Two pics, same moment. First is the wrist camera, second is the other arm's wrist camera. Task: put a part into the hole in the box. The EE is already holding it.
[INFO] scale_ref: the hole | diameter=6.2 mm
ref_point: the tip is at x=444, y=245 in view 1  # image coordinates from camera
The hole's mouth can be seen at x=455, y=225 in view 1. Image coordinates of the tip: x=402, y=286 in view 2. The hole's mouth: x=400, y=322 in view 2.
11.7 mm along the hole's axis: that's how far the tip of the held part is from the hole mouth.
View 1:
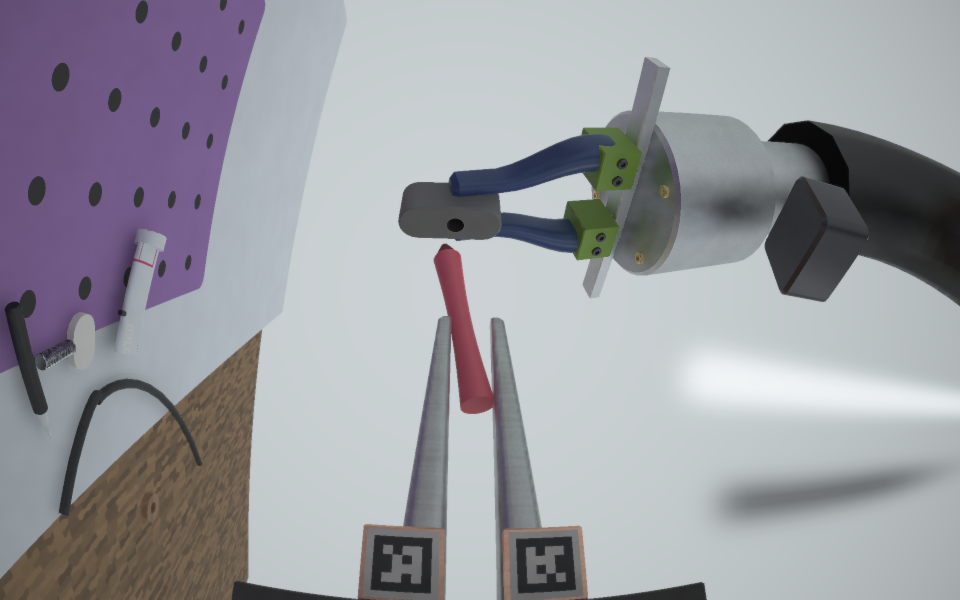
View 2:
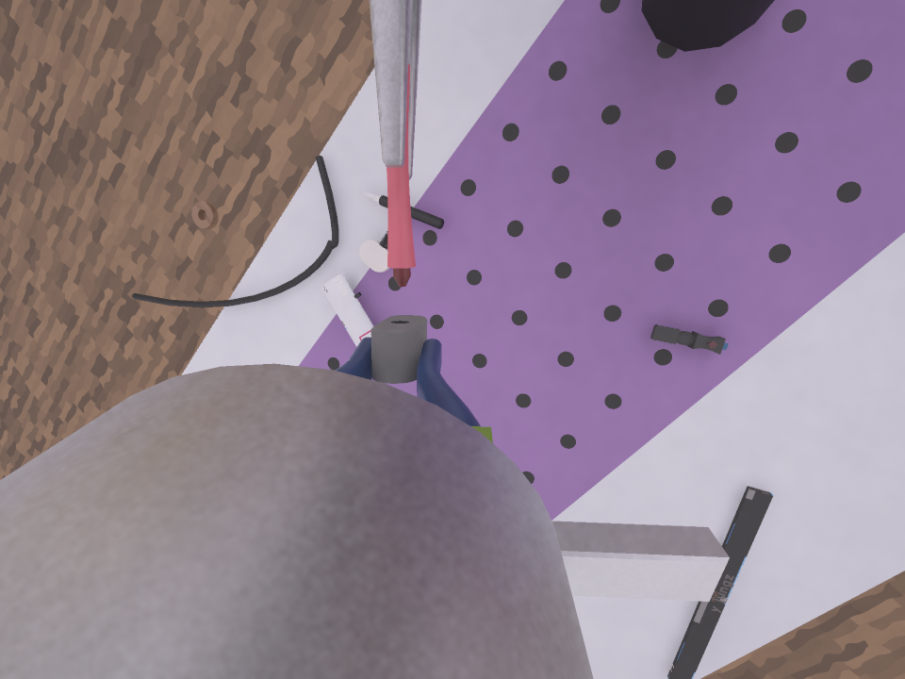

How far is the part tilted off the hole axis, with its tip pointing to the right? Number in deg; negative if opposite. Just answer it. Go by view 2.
2
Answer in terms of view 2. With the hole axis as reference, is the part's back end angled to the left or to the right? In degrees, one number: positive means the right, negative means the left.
-2
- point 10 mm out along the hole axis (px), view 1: x=454, y=243
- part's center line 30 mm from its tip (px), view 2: x=398, y=189
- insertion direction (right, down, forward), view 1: [0.00, -0.72, 0.69]
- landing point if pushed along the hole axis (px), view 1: x=445, y=224
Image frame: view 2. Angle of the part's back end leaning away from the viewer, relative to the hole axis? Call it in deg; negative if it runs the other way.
-10
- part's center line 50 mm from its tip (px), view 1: x=470, y=368
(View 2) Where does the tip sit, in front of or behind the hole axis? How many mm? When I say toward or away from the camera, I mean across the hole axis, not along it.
behind, 3.4 mm
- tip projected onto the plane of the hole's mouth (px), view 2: x=402, y=320
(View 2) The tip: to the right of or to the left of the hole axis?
right
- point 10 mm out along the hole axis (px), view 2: x=400, y=291
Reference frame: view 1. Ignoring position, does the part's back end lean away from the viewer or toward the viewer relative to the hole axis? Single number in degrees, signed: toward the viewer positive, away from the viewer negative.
0
